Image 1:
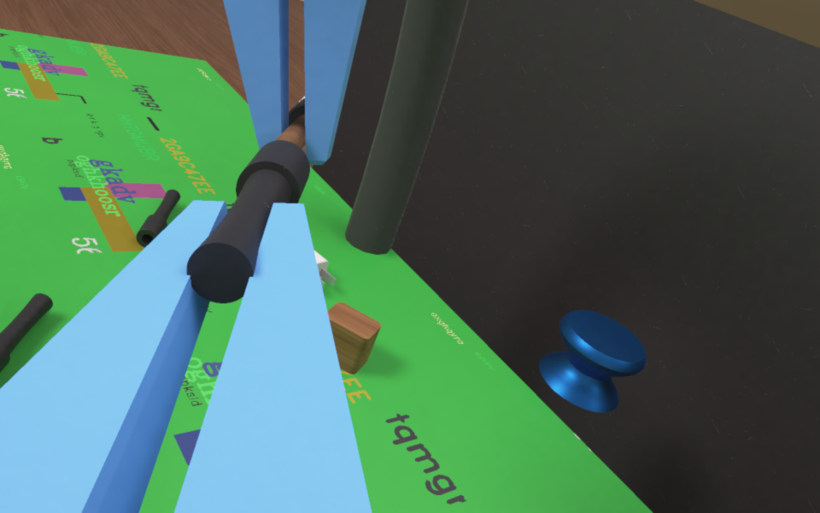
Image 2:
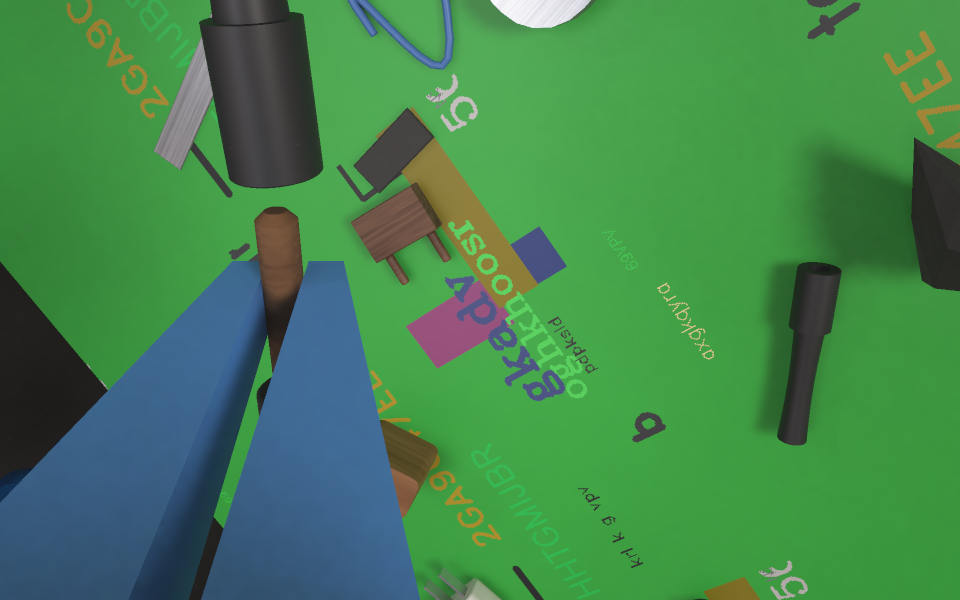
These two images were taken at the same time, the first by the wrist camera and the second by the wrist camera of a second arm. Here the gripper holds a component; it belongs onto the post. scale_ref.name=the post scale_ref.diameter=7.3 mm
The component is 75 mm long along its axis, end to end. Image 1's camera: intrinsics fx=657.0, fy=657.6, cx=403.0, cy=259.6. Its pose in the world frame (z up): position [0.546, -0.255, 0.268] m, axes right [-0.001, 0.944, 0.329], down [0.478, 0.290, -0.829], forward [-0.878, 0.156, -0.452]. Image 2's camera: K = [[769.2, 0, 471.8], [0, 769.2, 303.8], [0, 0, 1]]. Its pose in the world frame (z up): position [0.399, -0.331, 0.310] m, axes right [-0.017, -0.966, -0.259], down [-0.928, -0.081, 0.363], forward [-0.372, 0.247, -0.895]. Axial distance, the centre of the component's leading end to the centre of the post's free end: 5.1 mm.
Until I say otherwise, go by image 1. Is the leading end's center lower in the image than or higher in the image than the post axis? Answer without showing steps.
lower
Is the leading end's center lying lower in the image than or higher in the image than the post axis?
lower
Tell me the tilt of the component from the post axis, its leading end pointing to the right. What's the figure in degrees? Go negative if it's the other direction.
-3
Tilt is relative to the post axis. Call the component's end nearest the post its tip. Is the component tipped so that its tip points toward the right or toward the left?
Its tip points toward the left.
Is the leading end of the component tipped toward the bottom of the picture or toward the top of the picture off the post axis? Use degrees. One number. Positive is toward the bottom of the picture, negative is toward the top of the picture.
0
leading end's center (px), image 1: (282,167)
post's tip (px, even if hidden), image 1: (285,148)
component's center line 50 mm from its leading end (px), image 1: (247,226)
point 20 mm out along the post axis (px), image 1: (270,166)
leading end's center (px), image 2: (276,173)
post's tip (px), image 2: (275,210)
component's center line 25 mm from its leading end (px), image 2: (251,16)
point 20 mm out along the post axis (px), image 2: (262,88)
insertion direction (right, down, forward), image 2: [-0.02, 0.88, 0.47]
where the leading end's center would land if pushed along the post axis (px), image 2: (279,201)
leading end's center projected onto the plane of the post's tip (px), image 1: (285,163)
